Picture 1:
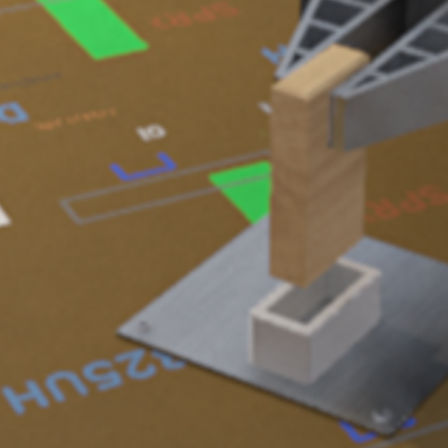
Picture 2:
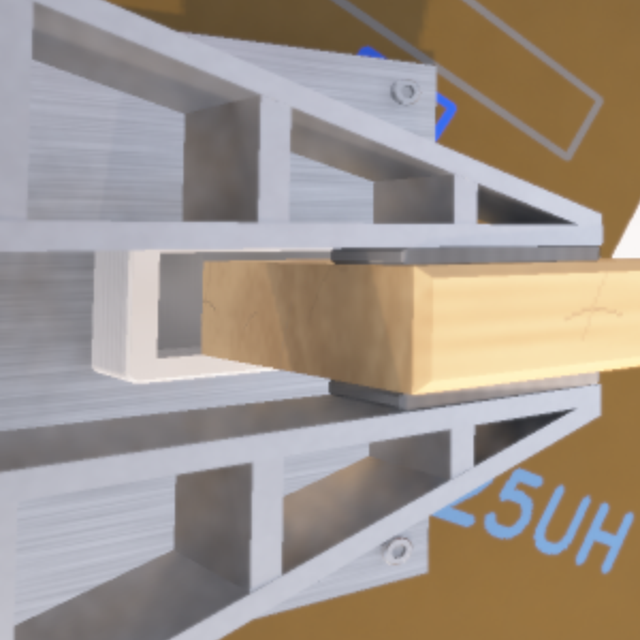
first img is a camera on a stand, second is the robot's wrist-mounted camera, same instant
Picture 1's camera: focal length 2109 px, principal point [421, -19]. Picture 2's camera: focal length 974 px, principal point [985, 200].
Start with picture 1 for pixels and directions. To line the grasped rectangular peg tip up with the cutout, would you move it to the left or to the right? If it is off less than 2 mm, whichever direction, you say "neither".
neither

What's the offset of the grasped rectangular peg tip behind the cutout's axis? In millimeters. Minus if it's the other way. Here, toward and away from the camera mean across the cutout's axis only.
-0.5

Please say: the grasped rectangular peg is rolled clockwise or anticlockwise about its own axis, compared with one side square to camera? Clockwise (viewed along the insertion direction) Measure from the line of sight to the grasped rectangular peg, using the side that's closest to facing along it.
Clockwise
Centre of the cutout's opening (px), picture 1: [316, 291]
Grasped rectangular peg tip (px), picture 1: [316, 260]
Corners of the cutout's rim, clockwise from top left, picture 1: [263, 310], [325, 258], [367, 272], [306, 326]
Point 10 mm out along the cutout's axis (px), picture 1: [316, 261]
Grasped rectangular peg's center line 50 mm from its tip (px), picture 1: [320, 104]
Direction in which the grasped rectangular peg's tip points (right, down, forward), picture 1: [-0.04, 0.91, 0.41]
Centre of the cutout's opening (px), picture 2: [299, 298]
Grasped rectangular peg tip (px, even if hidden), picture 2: [332, 301]
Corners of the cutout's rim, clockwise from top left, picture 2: [159, 252], [417, 249], [415, 337], [156, 358]
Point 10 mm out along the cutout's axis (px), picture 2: [326, 301]
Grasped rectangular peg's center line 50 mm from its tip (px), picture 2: [517, 315]
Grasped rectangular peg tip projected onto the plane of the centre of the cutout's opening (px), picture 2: [303, 298]
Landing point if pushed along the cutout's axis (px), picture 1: [315, 292]
